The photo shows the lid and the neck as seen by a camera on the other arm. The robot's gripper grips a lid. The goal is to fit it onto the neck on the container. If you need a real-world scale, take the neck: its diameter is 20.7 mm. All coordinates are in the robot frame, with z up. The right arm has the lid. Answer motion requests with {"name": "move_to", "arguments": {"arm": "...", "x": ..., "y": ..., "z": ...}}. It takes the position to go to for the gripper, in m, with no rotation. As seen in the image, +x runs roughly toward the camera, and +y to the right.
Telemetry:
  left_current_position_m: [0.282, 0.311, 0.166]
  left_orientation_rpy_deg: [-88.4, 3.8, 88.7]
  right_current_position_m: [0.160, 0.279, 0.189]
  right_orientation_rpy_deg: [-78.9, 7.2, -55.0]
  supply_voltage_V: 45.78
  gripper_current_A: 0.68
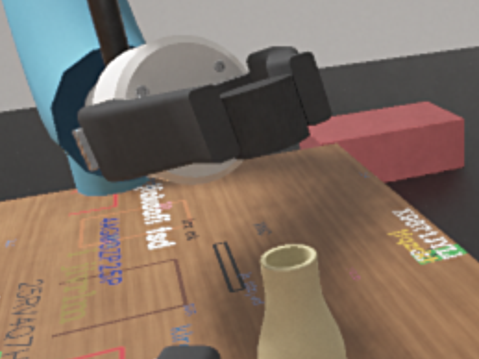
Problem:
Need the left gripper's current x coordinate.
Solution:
0.282
